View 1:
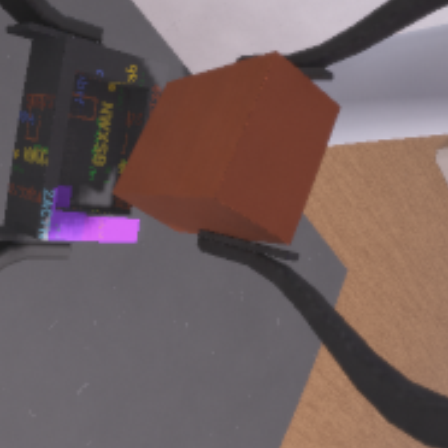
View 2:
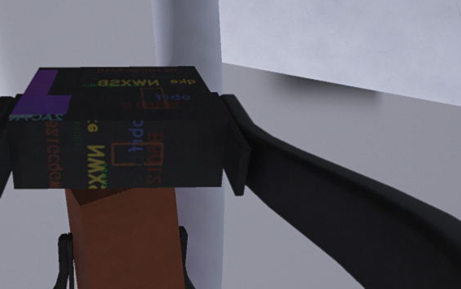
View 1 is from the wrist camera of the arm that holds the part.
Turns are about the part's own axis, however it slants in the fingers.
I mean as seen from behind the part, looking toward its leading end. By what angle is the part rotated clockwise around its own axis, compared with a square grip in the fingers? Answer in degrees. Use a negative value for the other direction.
18
